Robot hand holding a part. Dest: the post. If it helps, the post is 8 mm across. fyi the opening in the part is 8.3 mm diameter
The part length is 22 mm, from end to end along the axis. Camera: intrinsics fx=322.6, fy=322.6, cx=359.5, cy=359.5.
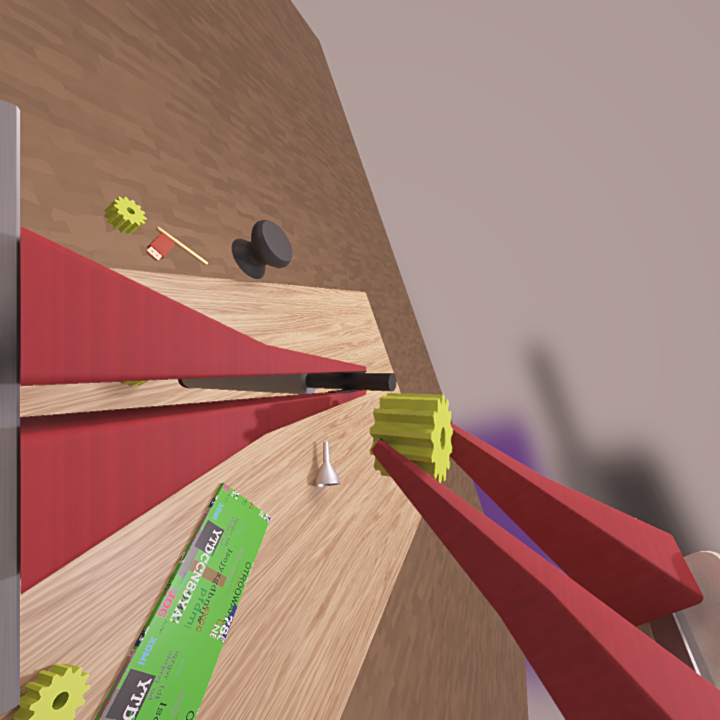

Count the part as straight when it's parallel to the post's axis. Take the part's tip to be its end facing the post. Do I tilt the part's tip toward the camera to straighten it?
No.
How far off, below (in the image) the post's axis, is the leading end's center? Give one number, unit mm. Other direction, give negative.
20.7
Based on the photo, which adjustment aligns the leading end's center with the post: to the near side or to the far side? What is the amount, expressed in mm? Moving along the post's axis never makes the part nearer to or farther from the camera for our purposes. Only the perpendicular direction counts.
10.5 mm to the far side
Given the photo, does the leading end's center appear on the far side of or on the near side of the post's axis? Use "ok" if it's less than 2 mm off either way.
Near side
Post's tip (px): (392, 382)
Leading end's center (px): (386, 433)
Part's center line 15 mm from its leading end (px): (424, 436)
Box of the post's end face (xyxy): [388, 373, 396, 391]
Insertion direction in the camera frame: [-0.86, 0.01, 0.51]
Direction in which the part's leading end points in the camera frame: [-0.89, 0.02, 0.46]
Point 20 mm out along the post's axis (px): (438, 383)
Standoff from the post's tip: 3.5 mm
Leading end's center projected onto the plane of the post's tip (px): (378, 432)
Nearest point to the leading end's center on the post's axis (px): (400, 382)
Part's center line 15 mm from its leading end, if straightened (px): (423, 437)
